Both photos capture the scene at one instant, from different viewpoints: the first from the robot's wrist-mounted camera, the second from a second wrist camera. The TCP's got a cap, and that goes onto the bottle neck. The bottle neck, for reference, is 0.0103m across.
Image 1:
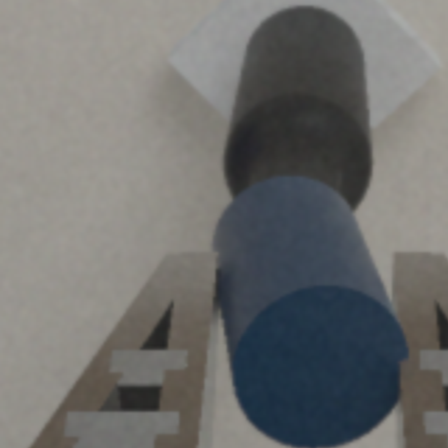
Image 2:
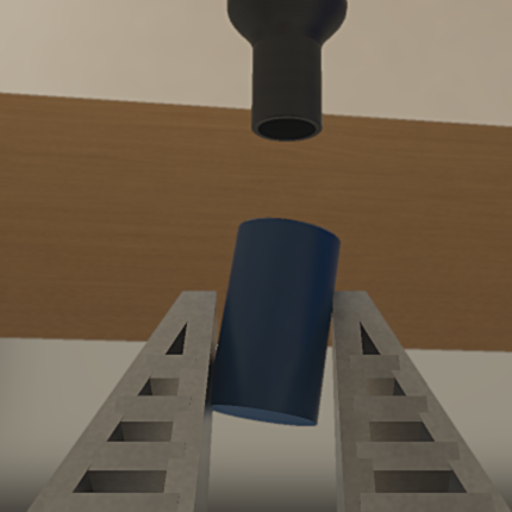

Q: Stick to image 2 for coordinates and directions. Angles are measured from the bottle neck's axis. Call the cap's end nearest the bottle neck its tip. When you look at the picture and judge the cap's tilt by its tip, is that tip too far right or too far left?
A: The tip is too far right.
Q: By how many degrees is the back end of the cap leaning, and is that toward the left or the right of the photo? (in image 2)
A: 8°, toward the left.
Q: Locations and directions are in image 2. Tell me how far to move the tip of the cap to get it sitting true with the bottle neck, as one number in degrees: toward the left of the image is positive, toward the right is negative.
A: 8°
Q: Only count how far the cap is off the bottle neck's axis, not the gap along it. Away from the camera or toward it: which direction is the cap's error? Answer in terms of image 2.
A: Away from the camera.
